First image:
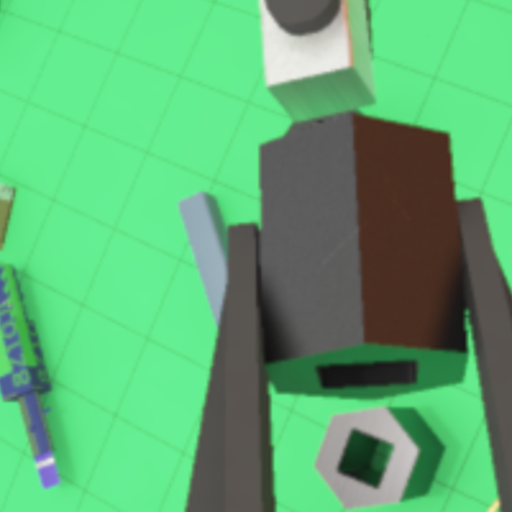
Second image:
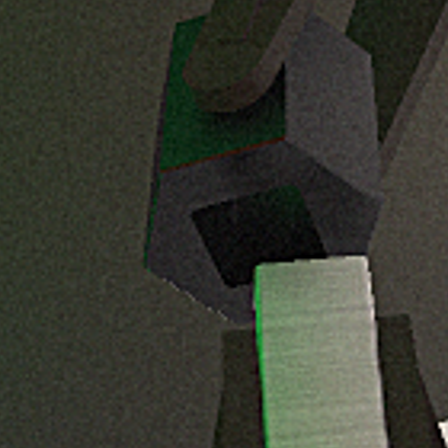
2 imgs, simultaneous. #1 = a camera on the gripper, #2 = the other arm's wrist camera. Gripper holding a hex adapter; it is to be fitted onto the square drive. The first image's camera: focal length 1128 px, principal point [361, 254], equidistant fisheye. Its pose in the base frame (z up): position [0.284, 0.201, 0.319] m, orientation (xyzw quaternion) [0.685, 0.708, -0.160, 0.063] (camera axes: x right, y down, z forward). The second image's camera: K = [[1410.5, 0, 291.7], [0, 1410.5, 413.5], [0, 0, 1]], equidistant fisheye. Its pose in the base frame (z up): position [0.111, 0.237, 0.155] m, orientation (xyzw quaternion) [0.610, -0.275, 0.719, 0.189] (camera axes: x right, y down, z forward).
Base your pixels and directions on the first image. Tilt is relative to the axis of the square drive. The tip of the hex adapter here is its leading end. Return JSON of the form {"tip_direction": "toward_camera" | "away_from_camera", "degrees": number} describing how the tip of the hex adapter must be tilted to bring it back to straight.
{"tip_direction": "toward_camera", "degrees": 2}
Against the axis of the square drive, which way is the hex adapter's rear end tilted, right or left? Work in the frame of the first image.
left
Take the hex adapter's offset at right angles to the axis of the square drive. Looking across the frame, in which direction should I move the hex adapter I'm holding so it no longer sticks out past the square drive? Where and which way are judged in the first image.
To the left.
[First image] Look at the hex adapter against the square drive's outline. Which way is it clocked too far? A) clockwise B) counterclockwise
A
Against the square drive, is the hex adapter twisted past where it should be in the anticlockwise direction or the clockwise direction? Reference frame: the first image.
clockwise
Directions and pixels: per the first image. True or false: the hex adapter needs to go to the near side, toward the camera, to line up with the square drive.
True
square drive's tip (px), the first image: [322, 95]
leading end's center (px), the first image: [356, 160]
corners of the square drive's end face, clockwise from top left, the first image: [264, 86], [353, 65], [378, 103], [294, 122]
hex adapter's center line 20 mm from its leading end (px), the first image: [363, 295]
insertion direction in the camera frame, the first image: [-0.10, -0.94, 0.32]
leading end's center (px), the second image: [260, 237]
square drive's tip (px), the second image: [313, 299]
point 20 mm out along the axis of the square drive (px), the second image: [302, 183]
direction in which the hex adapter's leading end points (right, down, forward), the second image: [0.01, 0.75, -0.66]
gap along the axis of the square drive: 8.4 mm
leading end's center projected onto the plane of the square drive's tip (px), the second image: [263, 288]
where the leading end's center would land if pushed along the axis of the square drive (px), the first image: [350, 107]
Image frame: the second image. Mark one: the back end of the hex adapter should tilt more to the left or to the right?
left
